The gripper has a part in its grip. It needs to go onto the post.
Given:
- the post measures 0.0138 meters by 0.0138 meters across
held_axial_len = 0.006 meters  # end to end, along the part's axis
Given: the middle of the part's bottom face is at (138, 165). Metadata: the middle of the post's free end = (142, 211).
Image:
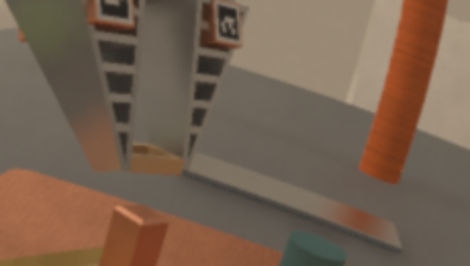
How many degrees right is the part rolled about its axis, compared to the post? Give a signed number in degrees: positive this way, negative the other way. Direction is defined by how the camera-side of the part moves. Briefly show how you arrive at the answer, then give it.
Across its bottom, its midline runs from (111, 163) to (165, 167)
Matched to the post, that would run from (116, 165) to (160, 164)
So it's rolled about 16° left
So: -16

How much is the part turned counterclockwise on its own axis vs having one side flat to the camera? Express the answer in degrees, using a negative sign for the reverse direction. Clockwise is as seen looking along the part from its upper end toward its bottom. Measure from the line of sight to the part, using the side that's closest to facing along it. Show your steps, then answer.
Across its bottom, its midline runs from (111, 163) to (165, 167)
Square to the camera, that would run from (107, 159) to (170, 171)
So it's rolled about 32° counterclockwise
So: +32

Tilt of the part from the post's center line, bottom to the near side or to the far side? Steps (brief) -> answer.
If it were straight, the part would be seen about 75° from end-on
It's seen about 78° from end-on
Its upper end leans 78 - 75 = 3° to the far side, so its bottom points to the near side
So: Near side

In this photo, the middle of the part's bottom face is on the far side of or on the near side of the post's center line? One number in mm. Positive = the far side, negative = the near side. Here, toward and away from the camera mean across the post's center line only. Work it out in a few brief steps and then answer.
Bottom at (138, 165), post at (142, 211)
Gap along the axis ≈ 11.3 mm
Pushed straight on, it lands at (131, 194)
Its miss has a component of 13.3 px to the far side
Scale that way ≈ 0.89 px/mm
Offset = 13.3 / 0.89 = 14.9 mm
So: +14.9

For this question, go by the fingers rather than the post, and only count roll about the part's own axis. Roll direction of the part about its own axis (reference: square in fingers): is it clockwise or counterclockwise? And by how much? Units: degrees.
Clockwise, 16 deg
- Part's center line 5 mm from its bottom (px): (141, 151)
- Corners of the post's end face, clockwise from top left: (120, 206), (142, 204), (165, 217), (142, 219)
